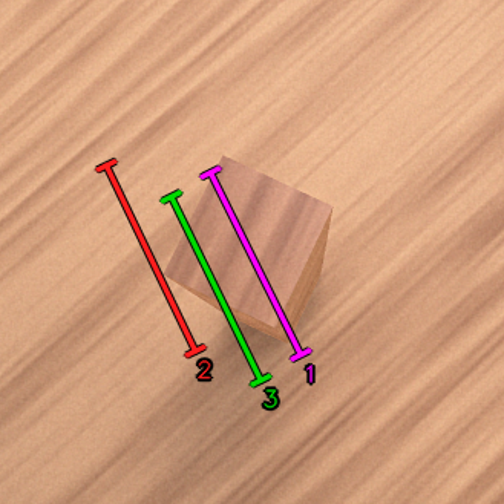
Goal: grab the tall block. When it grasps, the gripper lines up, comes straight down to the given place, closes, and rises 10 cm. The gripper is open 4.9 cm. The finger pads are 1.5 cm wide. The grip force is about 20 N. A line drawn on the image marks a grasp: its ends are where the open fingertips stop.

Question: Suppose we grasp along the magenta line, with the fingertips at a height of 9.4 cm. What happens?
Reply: It's held firmly, and lifts cleanly.
